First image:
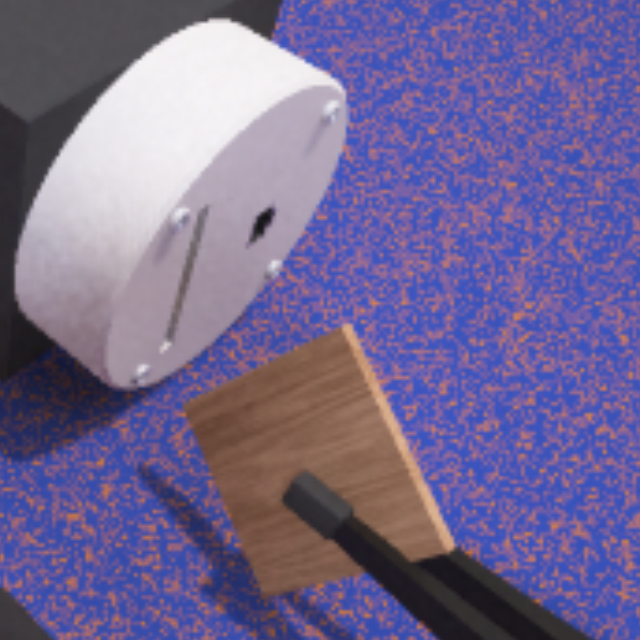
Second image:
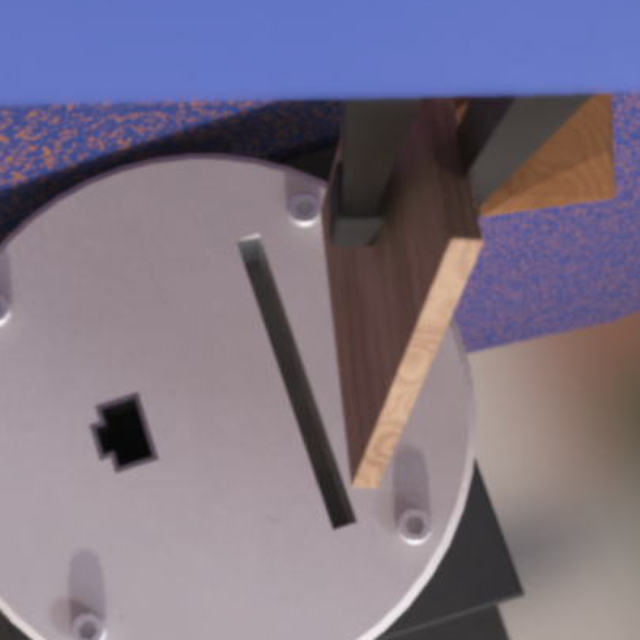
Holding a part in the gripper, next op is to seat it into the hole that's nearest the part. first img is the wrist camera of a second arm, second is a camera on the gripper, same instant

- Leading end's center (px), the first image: (259, 366)
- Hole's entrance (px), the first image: (184, 282)
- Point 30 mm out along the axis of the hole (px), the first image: (268, 344)
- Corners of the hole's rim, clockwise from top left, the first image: (199, 211), (210, 202), (172, 344), (161, 352)
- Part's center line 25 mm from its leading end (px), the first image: (298, 454)
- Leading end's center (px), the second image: (346, 339)
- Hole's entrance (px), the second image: (295, 378)
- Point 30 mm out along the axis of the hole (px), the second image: (299, 355)
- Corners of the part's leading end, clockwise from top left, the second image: (320, 212), (341, 213), (376, 489), (351, 488)
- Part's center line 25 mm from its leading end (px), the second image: (379, 241)
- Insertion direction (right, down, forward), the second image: [0.06, 0.18, 0.98]
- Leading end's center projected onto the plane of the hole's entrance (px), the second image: (335, 366)
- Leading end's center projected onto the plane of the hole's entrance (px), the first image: (165, 296)
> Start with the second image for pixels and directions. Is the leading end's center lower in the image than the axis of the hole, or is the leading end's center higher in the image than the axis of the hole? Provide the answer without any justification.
Higher
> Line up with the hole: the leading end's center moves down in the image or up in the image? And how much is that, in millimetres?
2.2 mm down
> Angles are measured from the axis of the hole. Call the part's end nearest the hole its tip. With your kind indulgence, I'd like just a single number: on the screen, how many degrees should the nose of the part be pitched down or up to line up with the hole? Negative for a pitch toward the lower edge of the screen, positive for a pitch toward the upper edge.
+28.2°
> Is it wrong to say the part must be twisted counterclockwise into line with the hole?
No
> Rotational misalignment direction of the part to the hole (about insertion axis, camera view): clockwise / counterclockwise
clockwise
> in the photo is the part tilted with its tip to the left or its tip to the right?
left
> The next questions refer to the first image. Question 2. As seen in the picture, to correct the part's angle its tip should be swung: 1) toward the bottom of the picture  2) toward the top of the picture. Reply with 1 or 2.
1
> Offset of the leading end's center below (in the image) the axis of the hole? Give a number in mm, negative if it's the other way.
6.2
